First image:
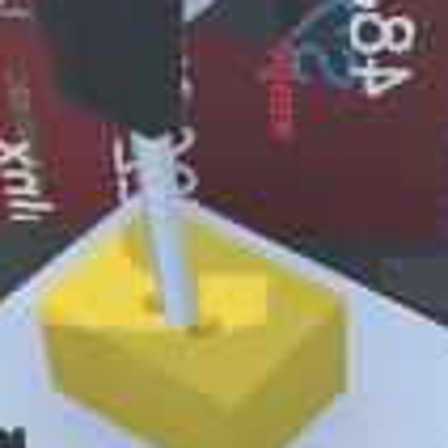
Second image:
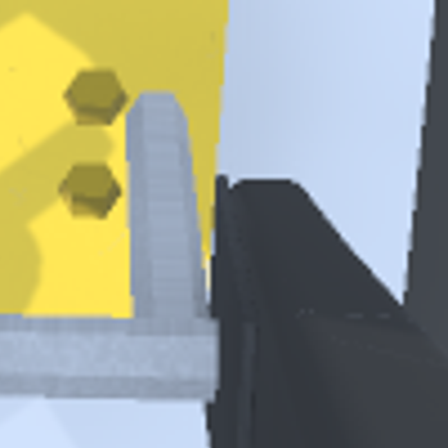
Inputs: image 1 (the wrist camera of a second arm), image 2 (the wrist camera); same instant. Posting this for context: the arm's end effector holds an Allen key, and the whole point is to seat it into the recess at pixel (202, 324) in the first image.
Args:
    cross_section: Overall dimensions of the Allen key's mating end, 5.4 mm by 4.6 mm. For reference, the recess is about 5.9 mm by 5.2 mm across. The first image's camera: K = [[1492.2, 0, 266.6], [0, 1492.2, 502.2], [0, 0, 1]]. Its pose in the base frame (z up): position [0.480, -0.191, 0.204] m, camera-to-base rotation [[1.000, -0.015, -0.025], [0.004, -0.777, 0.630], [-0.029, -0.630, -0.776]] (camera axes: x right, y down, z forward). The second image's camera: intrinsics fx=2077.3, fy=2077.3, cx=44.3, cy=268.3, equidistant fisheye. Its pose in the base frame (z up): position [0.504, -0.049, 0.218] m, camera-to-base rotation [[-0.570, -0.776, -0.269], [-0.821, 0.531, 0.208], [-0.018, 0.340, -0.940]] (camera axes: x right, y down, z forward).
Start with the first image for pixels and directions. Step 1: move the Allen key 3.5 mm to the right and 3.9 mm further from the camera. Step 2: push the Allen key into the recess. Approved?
No. Tilt the Allen key's back end 2.5° to the right and 2.6° nearer to the camera, pivoting on its tip. Then make that move, and slide it straight in.
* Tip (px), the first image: [179, 317]
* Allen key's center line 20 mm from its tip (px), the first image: [162, 211]
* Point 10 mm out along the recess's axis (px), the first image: [198, 277]
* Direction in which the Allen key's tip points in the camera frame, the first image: [0.08, 0.66, 0.75]
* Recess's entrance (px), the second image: [95, 97]
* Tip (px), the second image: [156, 116]
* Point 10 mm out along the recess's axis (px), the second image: [95, 128]
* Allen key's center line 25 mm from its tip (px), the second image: [164, 226]
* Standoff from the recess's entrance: 5.8 mm
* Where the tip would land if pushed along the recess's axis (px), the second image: [153, 98]
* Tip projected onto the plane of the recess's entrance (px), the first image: [182, 344]
